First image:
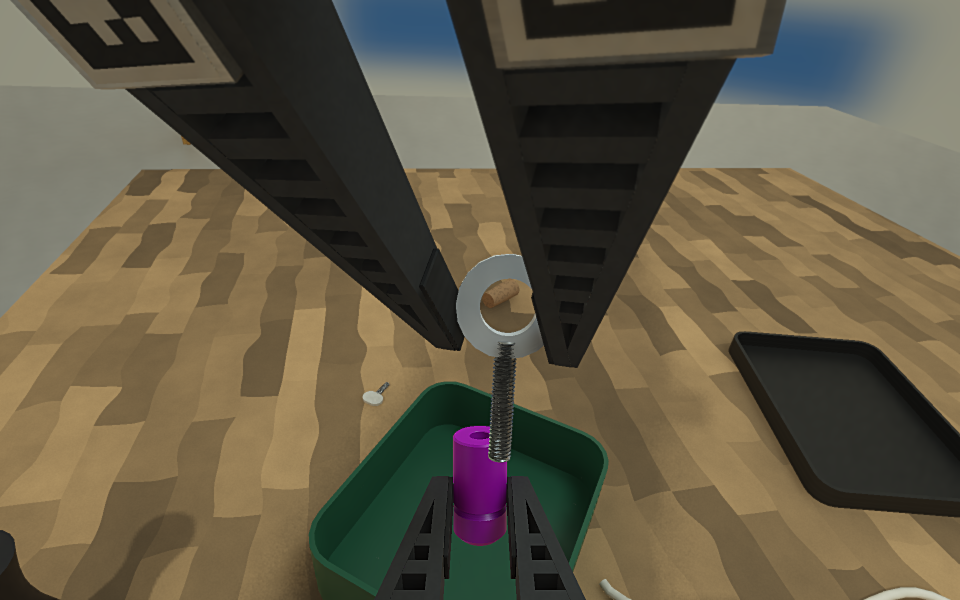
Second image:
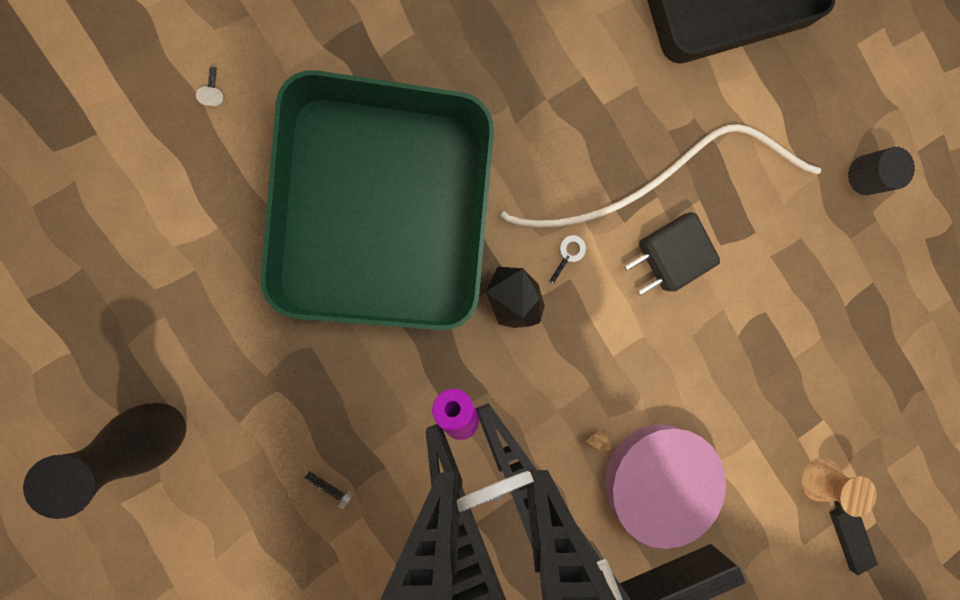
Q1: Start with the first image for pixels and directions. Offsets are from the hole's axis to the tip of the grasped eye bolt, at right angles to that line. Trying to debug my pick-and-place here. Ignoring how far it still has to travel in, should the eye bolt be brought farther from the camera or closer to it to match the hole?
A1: Farther
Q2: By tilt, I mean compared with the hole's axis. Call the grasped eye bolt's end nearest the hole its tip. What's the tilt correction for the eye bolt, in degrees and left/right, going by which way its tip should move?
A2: 3° right
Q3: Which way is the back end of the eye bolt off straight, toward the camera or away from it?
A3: Toward the camera, by 2°.
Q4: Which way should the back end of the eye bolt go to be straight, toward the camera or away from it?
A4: Away from the camera, by 2°.
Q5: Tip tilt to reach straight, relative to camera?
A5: 2° toward the camera.
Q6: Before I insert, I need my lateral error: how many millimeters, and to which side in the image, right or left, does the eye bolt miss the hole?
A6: 4 mm, right
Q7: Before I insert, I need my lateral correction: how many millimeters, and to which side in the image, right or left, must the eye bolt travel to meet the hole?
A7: 4 mm, left
